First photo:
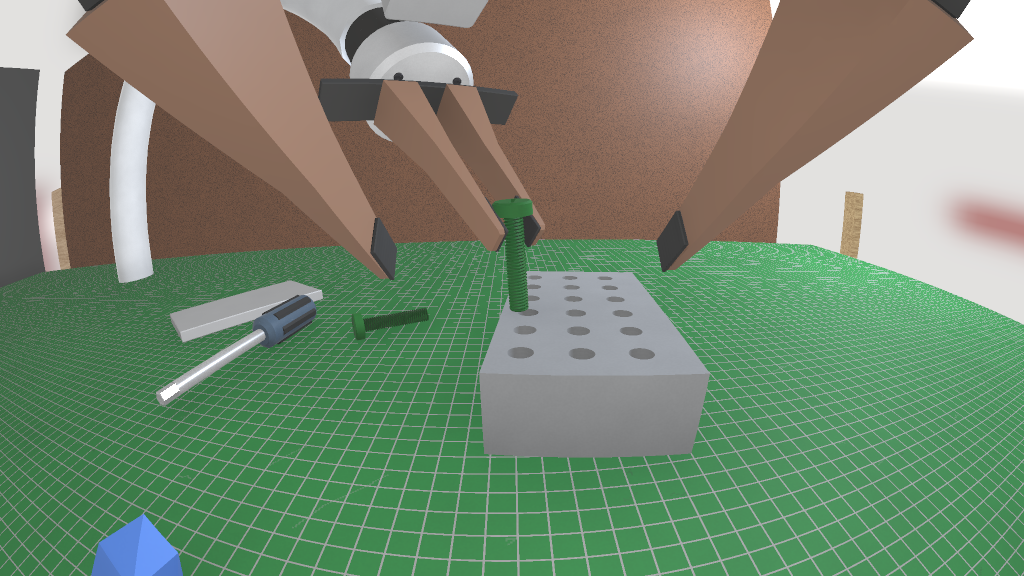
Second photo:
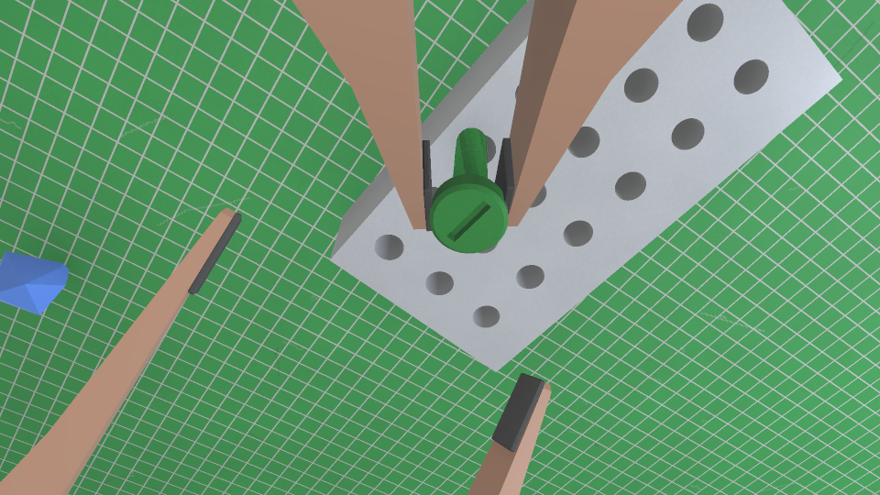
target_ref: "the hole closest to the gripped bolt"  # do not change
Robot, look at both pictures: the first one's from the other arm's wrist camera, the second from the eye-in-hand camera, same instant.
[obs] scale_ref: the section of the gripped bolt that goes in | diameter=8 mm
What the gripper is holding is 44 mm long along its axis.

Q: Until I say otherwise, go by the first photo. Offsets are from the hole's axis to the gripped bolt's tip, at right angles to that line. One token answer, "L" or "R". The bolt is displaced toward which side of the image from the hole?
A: L
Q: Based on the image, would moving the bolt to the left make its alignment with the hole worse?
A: Yes
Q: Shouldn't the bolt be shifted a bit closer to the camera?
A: Yes
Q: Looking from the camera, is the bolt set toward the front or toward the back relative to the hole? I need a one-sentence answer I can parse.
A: It is set toward the back.
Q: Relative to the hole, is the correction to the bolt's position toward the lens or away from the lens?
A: Toward the lens
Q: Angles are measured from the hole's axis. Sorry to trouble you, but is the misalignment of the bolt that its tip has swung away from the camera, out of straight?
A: Yes
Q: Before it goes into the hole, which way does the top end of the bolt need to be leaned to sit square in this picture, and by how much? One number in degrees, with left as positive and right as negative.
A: -3°
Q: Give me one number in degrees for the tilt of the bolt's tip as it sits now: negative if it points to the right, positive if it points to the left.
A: -3°
